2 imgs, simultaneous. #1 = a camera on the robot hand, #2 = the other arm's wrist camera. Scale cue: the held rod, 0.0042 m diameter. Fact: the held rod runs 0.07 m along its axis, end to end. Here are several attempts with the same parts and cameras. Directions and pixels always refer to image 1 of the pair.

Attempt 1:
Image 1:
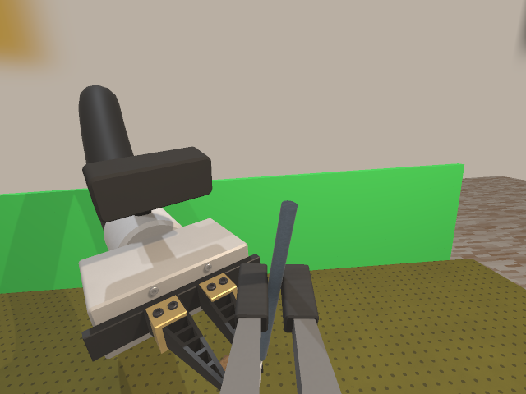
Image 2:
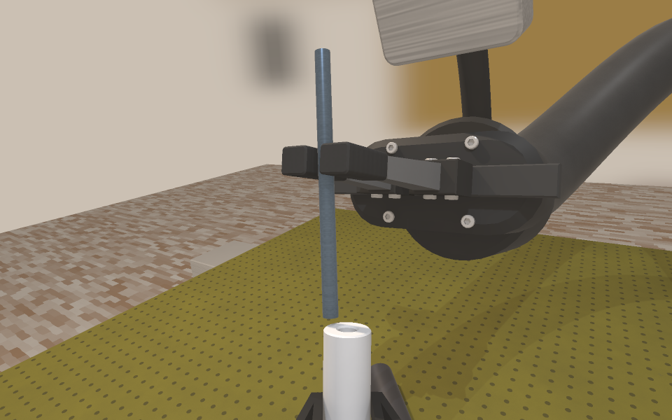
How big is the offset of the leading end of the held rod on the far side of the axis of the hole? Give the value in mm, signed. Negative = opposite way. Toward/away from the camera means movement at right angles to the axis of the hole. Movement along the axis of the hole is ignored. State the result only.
0.4
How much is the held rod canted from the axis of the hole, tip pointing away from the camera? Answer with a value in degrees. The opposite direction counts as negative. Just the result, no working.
-1
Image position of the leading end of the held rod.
[261, 355]
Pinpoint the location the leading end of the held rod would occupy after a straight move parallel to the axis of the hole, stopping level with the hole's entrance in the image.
[260, 358]
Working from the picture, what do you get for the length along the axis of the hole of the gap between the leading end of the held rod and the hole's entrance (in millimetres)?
2.1 mm

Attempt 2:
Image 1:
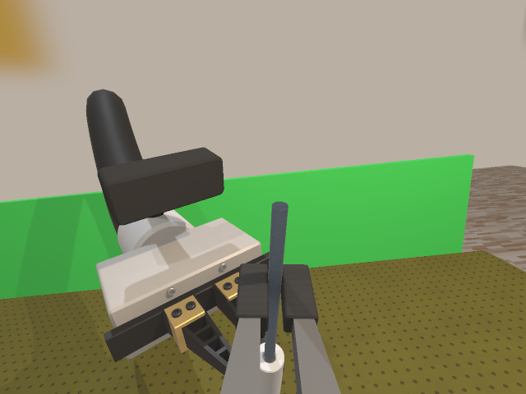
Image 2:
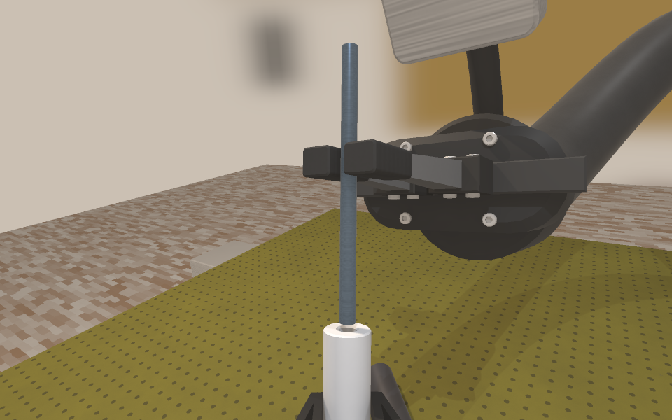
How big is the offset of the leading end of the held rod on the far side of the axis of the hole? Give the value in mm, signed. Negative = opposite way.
0.0
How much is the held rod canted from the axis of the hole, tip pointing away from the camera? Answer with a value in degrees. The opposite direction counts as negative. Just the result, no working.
0
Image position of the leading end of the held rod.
[269, 354]
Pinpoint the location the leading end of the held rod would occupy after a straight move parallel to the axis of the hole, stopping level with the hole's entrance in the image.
[269, 356]
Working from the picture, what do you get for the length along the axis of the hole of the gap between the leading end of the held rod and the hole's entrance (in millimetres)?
1.5 mm

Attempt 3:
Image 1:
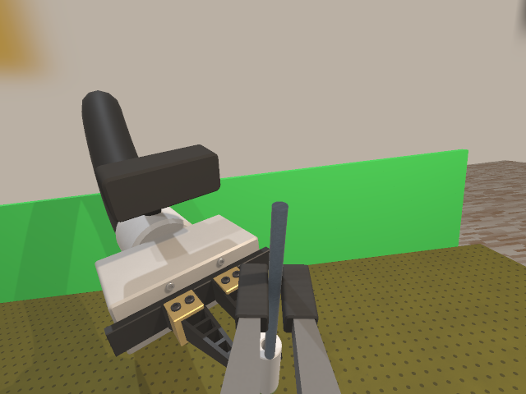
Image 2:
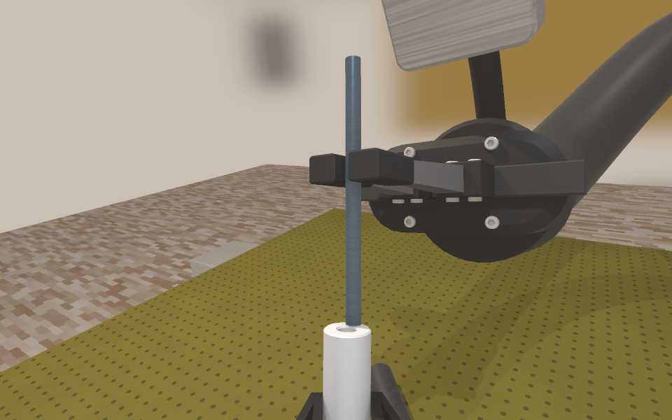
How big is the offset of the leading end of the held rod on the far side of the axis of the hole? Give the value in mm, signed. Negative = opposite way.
-4.0
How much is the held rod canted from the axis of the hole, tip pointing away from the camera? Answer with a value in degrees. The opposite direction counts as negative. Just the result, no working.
0
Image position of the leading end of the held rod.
[269, 354]
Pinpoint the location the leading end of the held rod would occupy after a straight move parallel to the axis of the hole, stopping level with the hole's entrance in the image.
[269, 354]
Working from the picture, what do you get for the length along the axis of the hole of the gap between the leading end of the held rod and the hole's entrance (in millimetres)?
0.2 mm
